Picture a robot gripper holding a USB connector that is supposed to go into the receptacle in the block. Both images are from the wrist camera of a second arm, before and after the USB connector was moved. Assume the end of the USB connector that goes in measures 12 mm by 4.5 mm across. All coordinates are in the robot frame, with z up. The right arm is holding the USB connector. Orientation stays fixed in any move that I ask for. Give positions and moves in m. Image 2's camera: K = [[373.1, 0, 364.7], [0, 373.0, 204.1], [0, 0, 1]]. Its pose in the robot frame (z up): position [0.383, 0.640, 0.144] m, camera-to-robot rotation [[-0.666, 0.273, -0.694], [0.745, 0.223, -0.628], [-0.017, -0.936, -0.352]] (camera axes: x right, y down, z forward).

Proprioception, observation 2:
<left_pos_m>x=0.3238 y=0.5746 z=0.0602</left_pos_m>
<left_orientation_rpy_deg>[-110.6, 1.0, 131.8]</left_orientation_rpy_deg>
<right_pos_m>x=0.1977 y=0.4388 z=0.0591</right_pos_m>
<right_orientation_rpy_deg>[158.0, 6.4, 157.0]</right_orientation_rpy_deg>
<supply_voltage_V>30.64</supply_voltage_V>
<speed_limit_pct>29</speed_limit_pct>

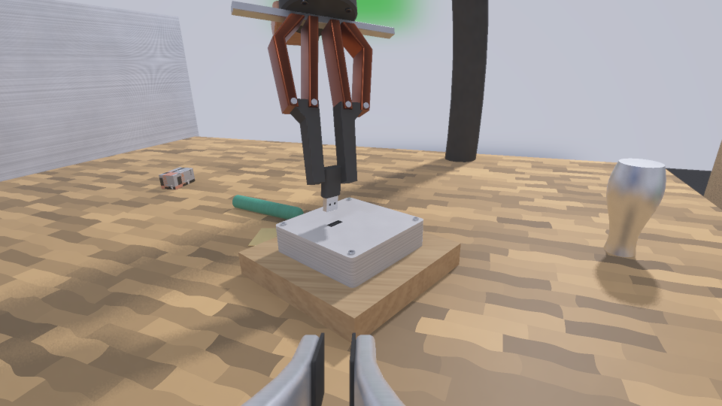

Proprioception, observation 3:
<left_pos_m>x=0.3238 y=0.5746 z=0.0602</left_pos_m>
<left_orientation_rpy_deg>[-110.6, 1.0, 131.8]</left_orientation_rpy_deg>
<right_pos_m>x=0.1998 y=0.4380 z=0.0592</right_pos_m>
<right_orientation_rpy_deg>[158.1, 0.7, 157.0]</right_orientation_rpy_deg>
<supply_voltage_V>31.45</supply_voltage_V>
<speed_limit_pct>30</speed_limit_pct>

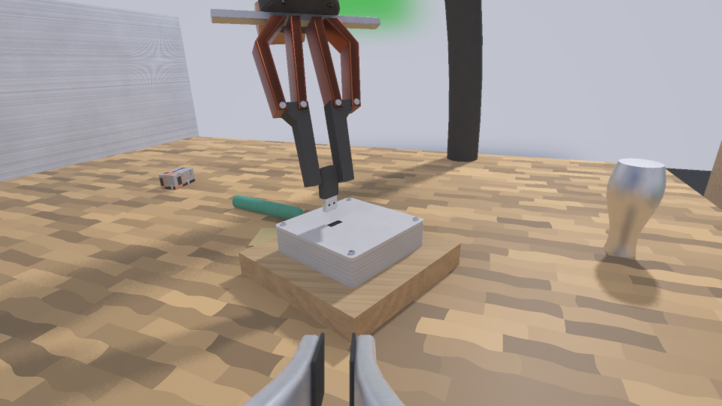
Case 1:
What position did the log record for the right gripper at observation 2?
x=0.1977 y=0.4388 z=0.0591
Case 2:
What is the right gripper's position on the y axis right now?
0.4380 m
